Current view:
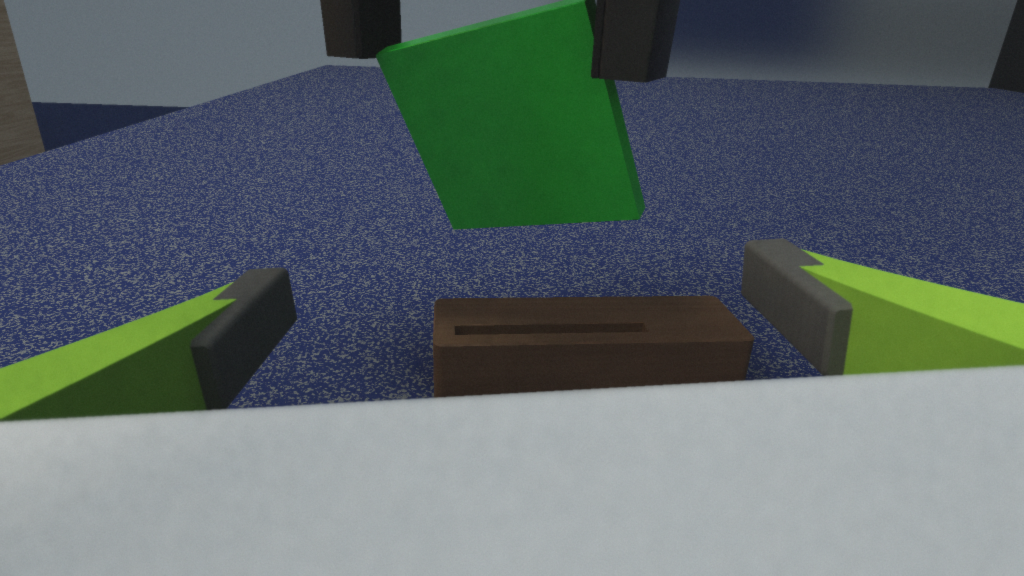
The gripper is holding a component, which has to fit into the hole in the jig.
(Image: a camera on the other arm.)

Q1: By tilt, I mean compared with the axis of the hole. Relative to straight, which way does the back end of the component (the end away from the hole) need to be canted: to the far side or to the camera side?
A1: Far side
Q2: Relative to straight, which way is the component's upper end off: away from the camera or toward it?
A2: Its upper end is off toward the camera.
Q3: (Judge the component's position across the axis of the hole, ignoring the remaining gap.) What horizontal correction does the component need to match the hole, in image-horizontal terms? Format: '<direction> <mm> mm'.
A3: right 4.2 mm
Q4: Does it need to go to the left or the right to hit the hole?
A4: right
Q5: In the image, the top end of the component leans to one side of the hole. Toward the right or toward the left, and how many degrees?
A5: Toward the left, 19.9°
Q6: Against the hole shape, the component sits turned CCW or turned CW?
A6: CW
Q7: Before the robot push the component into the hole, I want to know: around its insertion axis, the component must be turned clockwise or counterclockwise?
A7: Counterclockwise
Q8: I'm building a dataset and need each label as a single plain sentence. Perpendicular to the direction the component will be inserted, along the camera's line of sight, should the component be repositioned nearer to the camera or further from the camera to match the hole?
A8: It should be repositioned further from the camera.
